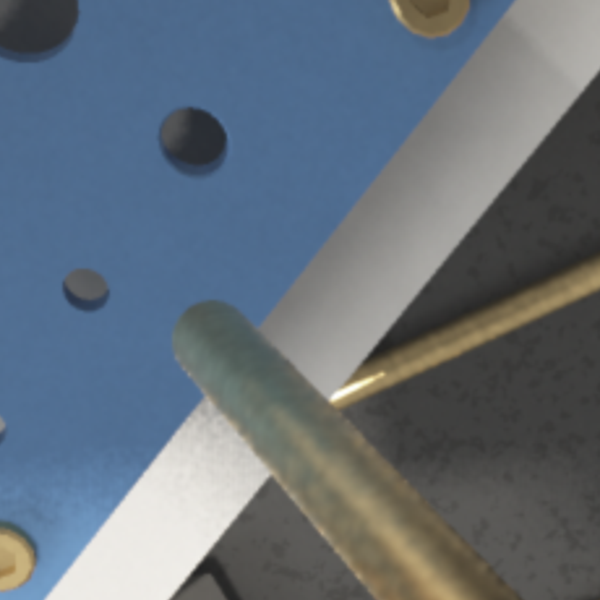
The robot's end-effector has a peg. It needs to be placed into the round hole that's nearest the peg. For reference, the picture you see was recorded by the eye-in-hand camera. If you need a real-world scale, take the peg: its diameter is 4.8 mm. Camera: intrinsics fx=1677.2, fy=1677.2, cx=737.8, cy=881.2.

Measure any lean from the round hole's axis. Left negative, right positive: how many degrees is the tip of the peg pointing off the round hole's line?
-14°

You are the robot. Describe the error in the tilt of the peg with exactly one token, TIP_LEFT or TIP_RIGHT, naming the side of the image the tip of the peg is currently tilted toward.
TIP_LEFT

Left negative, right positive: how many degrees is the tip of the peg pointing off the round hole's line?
-14°
